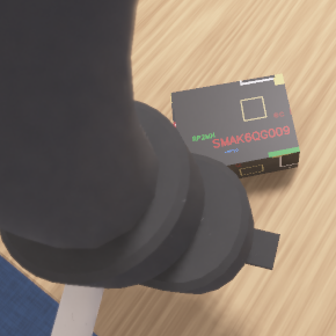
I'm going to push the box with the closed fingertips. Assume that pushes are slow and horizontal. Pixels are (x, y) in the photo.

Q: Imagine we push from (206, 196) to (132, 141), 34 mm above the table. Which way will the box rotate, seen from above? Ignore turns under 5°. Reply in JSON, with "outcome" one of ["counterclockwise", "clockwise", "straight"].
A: {"outcome": "clockwise"}
